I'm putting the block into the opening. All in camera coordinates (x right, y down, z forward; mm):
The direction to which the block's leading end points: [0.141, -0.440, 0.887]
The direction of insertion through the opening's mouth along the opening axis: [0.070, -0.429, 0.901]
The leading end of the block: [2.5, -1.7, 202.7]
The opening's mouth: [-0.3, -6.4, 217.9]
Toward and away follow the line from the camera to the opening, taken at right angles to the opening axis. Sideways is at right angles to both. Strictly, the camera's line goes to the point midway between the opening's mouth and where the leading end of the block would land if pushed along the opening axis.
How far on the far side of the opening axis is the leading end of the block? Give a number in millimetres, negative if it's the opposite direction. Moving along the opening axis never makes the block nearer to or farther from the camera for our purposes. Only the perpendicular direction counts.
-3

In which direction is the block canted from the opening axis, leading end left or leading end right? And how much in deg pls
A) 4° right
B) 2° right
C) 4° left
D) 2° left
A

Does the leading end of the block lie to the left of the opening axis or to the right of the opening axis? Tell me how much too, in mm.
Right, 4 mm

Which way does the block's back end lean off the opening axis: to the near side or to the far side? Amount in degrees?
Far side, 1°
